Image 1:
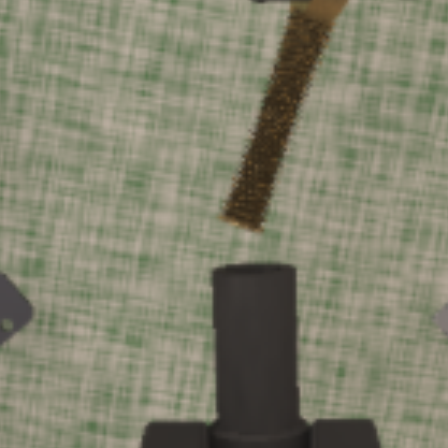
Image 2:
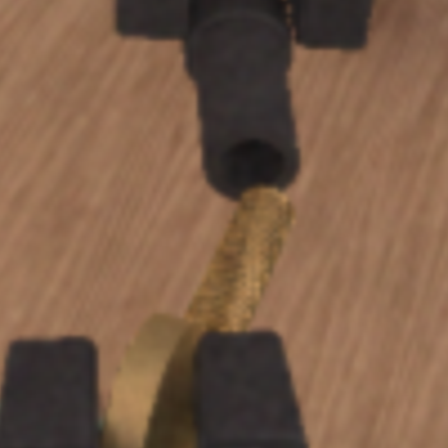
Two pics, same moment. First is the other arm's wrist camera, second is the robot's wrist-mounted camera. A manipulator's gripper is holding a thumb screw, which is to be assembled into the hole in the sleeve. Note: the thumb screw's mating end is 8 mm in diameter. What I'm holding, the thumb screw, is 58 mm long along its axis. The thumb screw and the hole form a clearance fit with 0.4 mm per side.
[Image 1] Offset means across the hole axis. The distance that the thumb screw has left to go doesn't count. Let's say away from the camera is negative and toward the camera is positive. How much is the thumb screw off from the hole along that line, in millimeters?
-2.0 mm

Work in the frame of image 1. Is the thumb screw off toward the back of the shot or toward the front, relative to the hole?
Toward the back

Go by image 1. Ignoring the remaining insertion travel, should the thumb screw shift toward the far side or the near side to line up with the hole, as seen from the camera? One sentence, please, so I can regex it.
It should shift toward the near side.

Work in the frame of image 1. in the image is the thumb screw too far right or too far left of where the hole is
too far left

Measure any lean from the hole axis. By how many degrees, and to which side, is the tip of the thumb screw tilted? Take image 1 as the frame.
21° to the left
